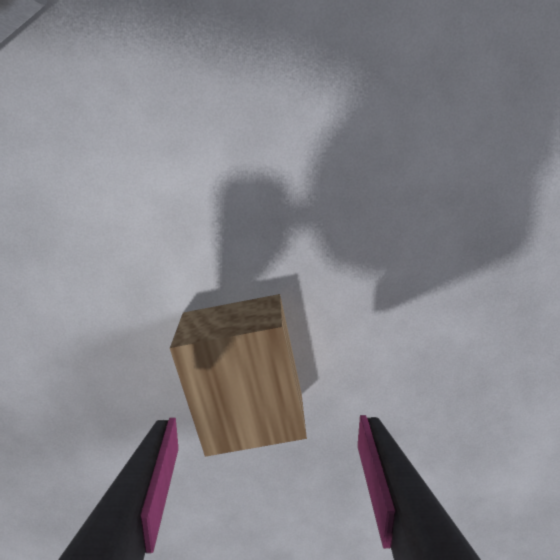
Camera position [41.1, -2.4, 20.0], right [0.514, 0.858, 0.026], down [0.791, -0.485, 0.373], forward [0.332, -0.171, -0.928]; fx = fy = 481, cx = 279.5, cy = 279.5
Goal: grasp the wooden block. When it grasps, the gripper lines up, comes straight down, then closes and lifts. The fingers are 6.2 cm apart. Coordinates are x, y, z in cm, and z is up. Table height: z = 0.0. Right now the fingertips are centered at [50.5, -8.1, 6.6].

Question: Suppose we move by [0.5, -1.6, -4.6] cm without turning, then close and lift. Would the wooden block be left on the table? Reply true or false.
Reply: false
